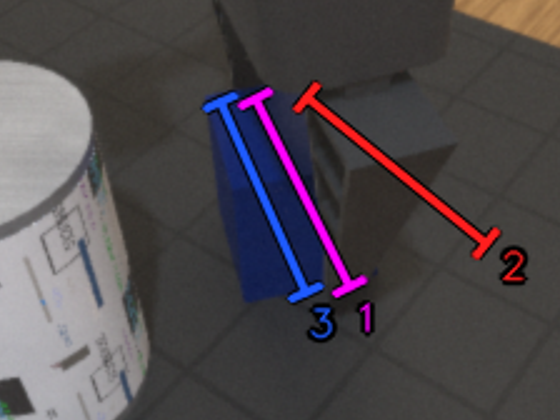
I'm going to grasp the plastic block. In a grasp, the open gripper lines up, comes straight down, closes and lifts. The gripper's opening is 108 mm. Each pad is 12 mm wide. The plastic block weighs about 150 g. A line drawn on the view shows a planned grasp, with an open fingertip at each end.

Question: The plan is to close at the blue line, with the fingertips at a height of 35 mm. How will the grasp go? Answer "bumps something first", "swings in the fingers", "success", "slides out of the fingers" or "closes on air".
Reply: success
